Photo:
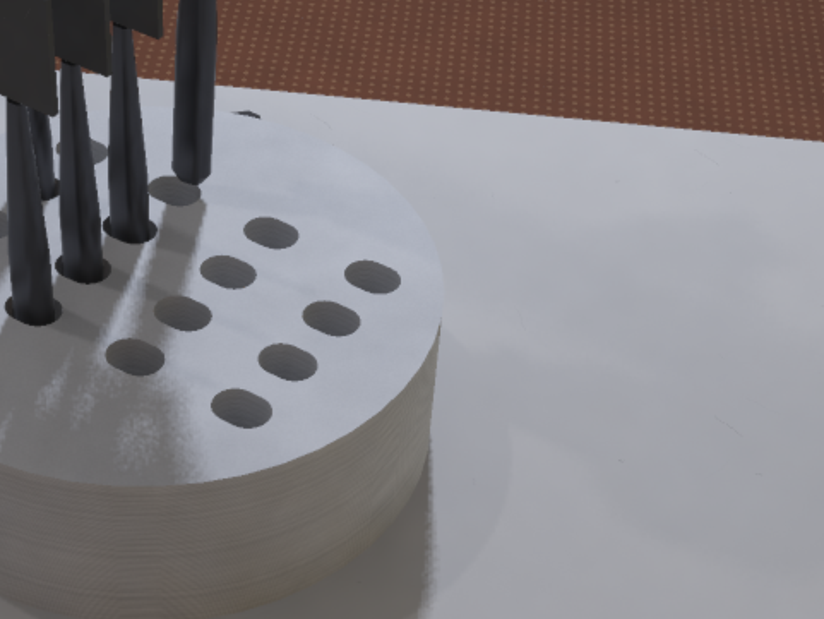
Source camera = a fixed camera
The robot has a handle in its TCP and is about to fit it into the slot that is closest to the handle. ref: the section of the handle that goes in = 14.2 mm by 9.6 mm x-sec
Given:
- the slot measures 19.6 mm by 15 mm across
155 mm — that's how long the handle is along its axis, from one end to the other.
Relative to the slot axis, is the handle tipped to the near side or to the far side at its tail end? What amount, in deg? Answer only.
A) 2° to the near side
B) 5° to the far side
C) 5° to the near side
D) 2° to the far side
B
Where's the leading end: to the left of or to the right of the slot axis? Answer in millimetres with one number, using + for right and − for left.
5.8
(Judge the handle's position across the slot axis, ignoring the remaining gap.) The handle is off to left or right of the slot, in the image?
Right
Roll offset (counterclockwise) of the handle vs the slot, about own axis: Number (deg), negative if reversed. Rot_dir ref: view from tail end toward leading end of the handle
8
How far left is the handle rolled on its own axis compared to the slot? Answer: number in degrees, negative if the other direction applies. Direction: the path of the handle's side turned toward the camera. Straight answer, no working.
-8
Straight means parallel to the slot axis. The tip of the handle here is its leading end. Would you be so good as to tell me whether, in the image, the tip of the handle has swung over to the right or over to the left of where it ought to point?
It has swung 3° over to the left.
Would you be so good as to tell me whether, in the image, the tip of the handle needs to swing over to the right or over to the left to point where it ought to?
It needs to swing 3° over to the right.
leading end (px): (190, 179)
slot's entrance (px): (174, 190)
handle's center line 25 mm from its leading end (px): (193, 116)
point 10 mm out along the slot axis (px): (173, 167)
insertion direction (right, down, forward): [-0.04, 0.75, 0.66]
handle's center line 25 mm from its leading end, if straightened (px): (190, 120)
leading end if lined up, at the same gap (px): (174, 180)
